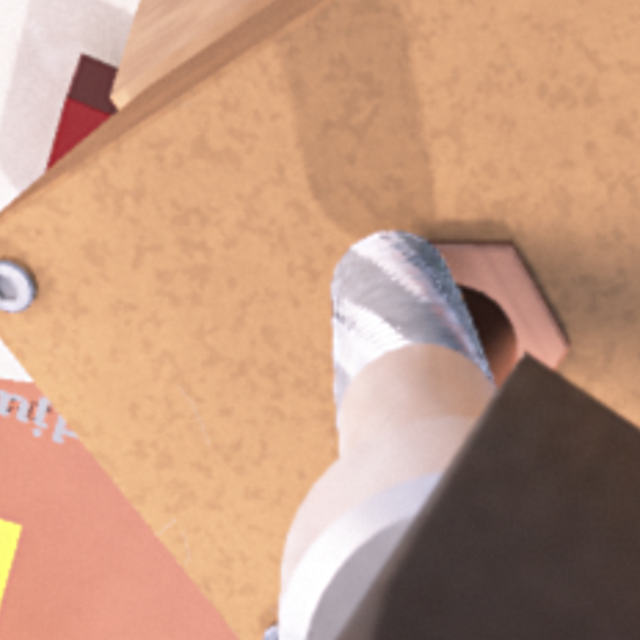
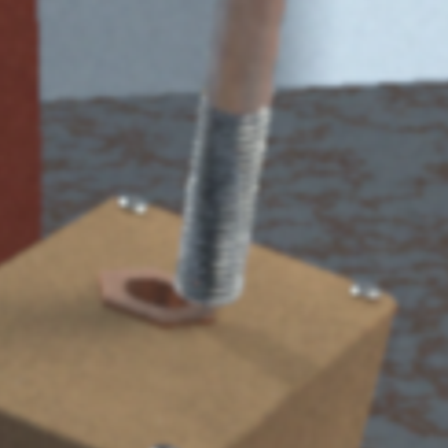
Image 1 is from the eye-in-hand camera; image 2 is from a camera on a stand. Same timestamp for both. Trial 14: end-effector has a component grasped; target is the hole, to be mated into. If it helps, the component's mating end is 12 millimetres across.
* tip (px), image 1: (393, 293)
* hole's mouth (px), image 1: (453, 347)
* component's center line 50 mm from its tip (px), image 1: (431, 477)
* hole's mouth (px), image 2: (157, 292)
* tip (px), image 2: (207, 289)
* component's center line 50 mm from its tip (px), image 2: (245, 41)
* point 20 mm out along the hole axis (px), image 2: (181, 188)
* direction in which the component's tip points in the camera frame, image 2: [-0.07, 0.87, 0.49]
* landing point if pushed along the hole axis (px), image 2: (203, 307)
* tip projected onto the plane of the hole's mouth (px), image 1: (397, 281)
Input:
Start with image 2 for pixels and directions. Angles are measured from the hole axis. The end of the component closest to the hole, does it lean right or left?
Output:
It leans right.
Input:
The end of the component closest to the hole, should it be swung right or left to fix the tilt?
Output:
It should be swung left.
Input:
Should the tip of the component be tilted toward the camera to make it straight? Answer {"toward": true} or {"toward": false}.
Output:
{"toward": true}
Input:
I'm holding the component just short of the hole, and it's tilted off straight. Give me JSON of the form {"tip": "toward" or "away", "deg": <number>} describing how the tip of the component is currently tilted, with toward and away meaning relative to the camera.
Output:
{"tip": "away", "deg": 11}
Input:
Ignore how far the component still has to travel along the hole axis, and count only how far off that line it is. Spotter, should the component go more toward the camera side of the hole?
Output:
No
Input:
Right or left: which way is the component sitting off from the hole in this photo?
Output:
right
